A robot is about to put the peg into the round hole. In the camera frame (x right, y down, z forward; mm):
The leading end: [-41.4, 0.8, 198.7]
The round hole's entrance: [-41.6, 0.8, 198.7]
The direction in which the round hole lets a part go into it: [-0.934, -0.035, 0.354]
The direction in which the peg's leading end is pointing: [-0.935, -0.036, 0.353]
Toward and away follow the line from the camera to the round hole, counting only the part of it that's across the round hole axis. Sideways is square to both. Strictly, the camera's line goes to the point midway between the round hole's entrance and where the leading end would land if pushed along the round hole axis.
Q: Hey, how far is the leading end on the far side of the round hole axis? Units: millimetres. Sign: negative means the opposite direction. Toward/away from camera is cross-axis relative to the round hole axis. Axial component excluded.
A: 0.1
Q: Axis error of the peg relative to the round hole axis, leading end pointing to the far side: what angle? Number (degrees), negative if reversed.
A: 0
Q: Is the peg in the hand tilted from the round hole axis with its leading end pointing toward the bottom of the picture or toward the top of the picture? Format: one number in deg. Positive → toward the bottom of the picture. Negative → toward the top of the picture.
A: 0
